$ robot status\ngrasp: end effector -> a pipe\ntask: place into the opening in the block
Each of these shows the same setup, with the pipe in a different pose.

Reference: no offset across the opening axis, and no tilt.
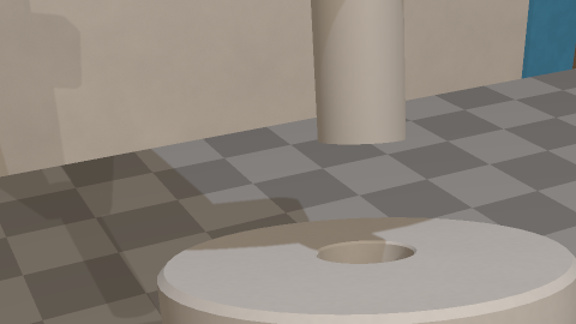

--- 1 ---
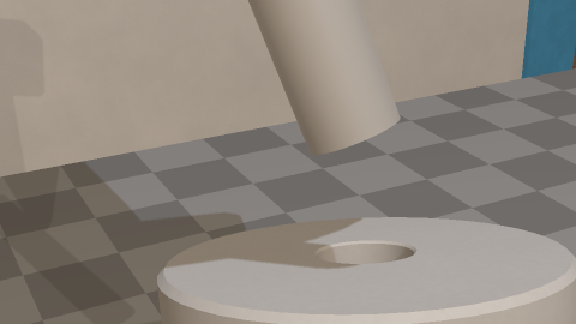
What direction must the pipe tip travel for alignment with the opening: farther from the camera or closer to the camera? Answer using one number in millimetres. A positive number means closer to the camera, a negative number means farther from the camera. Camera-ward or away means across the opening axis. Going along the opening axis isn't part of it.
-7.6

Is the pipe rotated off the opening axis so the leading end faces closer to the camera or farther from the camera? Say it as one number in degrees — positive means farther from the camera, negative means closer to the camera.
+5

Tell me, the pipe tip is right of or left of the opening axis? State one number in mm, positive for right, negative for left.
-0.7

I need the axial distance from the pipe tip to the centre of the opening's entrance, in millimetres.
13.1 mm

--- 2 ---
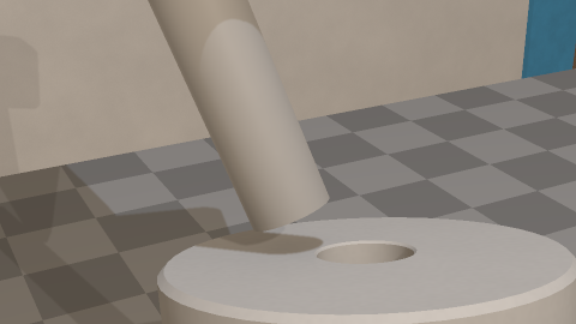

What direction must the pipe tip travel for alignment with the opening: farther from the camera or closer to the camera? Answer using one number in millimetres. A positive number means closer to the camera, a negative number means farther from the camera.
+3.5

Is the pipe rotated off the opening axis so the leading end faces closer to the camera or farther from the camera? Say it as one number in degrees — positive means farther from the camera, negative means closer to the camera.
+3

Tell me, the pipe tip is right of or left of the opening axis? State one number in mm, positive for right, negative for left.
-8.0

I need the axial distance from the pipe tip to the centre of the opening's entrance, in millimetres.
3.9 mm

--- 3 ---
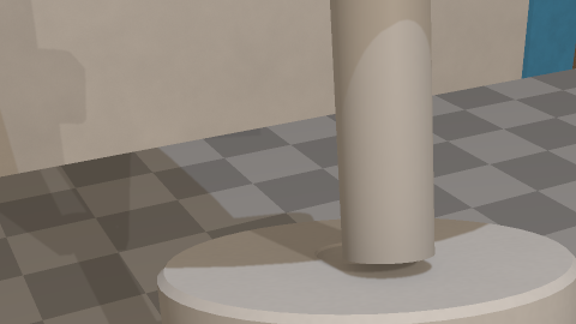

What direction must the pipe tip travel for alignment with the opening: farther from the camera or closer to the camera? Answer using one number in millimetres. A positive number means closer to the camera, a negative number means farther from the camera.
-7.8

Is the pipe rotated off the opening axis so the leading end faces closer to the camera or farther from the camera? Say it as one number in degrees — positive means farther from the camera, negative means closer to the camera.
-3

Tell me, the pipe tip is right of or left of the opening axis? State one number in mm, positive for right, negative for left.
+2.4

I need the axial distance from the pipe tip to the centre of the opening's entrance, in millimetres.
1.4 mm

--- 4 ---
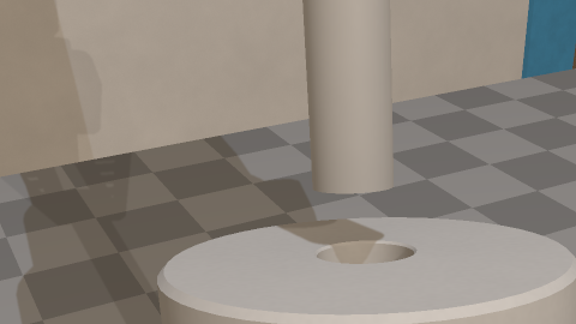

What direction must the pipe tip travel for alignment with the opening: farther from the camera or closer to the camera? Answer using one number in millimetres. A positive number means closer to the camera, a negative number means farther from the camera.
+5.6

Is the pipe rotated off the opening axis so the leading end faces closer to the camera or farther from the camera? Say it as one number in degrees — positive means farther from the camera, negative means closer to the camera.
0

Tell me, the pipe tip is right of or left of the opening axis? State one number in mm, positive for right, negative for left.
-1.1

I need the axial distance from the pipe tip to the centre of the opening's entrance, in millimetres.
6.2 mm

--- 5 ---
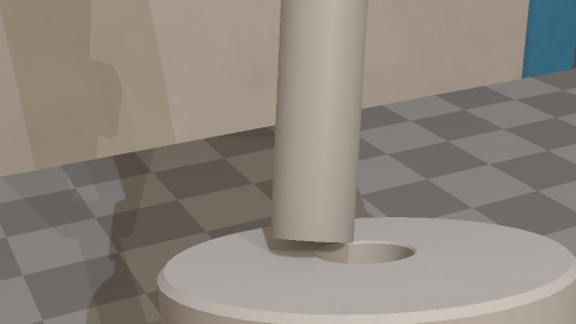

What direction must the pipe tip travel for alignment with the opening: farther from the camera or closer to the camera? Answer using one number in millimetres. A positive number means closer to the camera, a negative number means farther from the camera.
+2.1

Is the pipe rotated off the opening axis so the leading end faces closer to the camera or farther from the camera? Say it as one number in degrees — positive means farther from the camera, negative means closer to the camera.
-10

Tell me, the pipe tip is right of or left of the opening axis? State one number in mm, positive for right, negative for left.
-5.8

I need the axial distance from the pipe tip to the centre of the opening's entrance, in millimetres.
1.1 mm

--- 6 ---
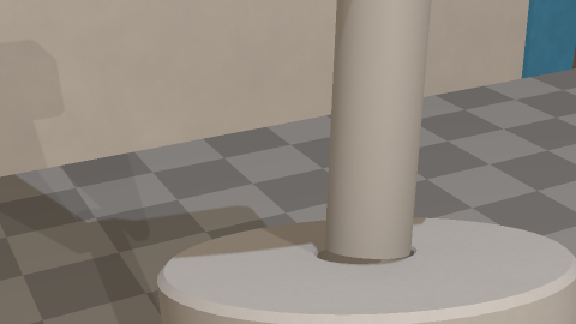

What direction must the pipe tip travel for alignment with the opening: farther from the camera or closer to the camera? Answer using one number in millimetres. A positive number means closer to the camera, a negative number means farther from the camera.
-1.8

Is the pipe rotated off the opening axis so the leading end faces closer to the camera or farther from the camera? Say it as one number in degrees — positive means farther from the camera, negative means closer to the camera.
-1

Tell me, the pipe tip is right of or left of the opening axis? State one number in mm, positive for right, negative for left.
+0.3

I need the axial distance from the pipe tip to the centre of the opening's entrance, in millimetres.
0.6 mm

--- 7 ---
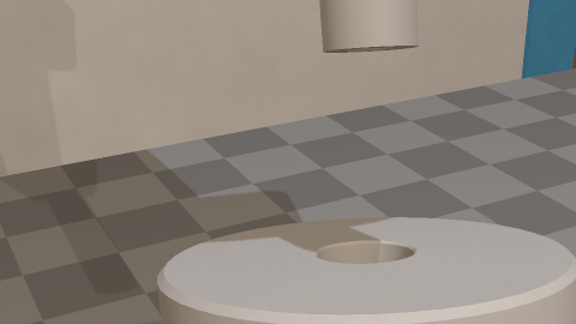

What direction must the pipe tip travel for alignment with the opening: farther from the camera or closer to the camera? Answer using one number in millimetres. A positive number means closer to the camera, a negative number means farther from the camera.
-4.1

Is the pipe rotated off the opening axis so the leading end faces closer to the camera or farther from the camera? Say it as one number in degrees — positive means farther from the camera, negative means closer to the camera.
-2

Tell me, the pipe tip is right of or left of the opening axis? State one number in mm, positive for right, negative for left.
+1.2

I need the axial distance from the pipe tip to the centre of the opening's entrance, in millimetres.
20.8 mm
